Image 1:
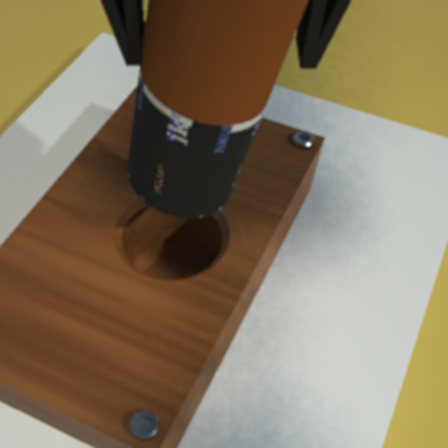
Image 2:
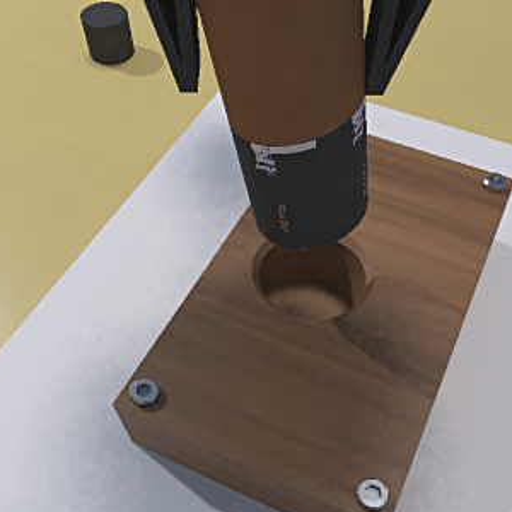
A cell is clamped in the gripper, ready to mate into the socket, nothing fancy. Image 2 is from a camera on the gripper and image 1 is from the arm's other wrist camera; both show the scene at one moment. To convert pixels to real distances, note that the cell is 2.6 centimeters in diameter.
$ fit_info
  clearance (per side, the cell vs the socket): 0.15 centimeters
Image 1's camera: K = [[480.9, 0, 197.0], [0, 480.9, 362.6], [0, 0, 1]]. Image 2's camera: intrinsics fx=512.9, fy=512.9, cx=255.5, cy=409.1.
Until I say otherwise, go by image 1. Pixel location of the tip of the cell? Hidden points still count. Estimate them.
(180, 177)
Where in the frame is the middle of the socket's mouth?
(172, 233)
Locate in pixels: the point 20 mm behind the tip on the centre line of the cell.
(199, 104)
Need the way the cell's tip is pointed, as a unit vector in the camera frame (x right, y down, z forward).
[-0.23, 0.42, 0.88]
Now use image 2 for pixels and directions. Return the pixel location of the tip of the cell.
(310, 208)
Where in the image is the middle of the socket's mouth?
(313, 270)
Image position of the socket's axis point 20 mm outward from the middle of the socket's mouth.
(322, 210)
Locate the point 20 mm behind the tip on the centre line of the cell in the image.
(298, 127)
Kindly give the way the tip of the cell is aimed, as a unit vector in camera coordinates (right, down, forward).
[0.21, 0.45, 0.87]
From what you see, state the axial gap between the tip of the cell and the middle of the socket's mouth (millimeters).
20.2
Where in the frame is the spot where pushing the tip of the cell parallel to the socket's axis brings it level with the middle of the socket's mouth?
(302, 269)
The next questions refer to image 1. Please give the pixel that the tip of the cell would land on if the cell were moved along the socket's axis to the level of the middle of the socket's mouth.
(181, 234)
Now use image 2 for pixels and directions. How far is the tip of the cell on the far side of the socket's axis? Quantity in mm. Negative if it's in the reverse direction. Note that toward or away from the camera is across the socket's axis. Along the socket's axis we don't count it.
+0.1
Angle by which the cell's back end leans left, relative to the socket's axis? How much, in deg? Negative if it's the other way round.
+13
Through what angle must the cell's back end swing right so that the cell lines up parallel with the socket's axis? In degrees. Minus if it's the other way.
+13
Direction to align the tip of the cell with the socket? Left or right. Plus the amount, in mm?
2.8 mm right
